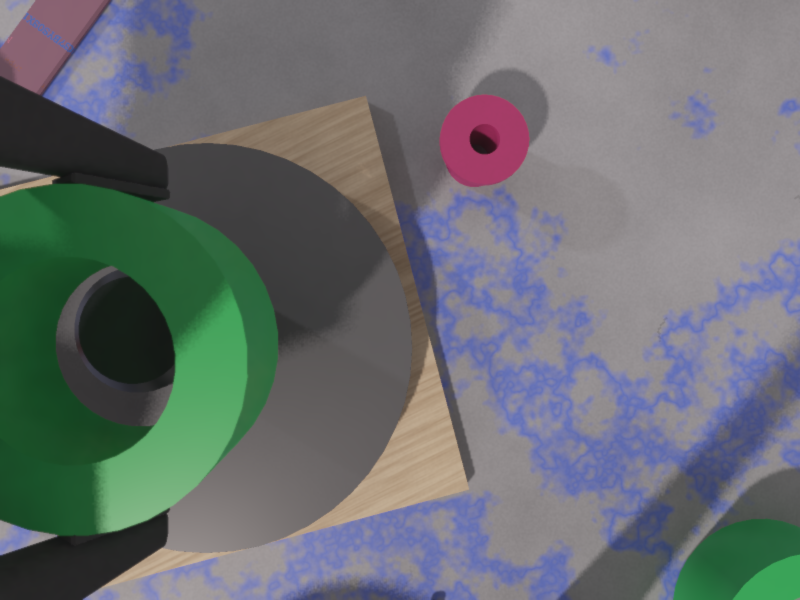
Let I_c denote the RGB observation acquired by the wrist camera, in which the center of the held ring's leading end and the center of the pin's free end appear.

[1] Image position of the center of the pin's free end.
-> (132, 330)
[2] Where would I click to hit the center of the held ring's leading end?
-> (139, 344)
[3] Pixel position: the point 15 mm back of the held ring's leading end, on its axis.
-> (89, 357)
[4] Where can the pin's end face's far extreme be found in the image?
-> (79, 337)
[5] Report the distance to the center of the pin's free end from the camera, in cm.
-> 10.9 cm
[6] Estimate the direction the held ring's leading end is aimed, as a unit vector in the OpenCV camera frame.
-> [-0.01, -0.04, 1.00]
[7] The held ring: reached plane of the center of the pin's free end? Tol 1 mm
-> No
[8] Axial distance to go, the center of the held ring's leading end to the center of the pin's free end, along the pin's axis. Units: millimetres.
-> 5.1 mm
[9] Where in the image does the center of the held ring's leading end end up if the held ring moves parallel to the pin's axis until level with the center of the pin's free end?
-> (152, 342)
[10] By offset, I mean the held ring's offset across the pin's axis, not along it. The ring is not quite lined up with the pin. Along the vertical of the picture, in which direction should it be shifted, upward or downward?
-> Upward
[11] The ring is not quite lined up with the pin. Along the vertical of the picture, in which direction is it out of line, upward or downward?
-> Downward
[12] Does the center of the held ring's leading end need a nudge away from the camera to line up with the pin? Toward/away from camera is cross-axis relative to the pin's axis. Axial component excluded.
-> Yes
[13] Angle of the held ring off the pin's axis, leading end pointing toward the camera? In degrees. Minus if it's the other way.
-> 0
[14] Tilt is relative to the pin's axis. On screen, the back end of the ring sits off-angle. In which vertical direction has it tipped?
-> Down
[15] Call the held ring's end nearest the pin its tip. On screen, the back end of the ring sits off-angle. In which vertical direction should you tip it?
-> Up
